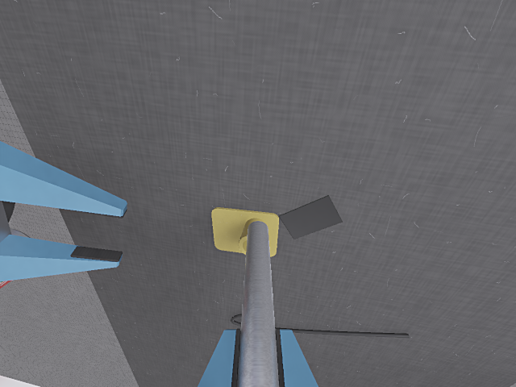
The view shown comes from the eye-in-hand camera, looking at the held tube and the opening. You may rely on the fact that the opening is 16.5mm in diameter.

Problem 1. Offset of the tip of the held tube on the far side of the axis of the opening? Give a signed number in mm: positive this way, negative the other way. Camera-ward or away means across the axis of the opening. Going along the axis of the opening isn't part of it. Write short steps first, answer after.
Tip at (257, 229), opening at (251, 246)
Gap along the axis ≈ 9.7 mm
Pushed straight in, it lands at (259, 222)
Its miss has a component of 26.1 px toward the camera
Scale that way ≈ 0.9 px/mm
Offset = 26.1 / 0.9 = 29.0 mm
=> -29.0
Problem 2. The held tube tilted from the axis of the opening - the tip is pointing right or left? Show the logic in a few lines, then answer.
Tip at (257, 229)
50 mm back along its center line: (257, 285)
If it were straight, that would be at (244, 283)
The difference has a component of 13.9 px right
At about 1.76 px/mm, that's 13.9 / 1.76 = 7.9 mm
Its rear end leans asin(7.9 / 50) = 9° that way, so its tip points left
=> Left
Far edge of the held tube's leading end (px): (255, 237)
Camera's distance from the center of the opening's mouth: 19.0 cm
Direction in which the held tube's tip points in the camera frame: [0.00, -0.48, 0.88]
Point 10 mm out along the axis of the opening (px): (249, 255)
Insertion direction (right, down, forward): [0.16, -0.47, 0.87]
